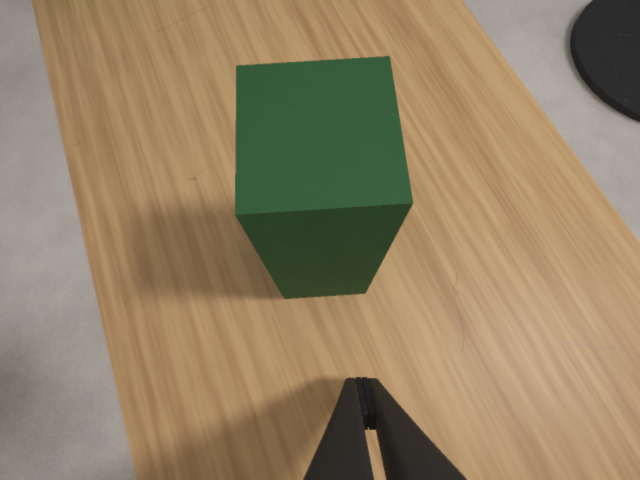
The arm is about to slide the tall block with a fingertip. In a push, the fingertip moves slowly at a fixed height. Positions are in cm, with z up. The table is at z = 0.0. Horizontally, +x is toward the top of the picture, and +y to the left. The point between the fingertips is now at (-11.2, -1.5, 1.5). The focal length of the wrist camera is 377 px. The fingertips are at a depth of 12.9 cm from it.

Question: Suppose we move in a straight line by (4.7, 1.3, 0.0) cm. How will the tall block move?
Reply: It slides along with almost no turn.

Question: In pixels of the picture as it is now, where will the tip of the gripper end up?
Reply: (322, 252)

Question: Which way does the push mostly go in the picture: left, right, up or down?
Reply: up

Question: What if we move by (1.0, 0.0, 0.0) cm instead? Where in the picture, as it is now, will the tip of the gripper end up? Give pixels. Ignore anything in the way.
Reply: (360, 353)
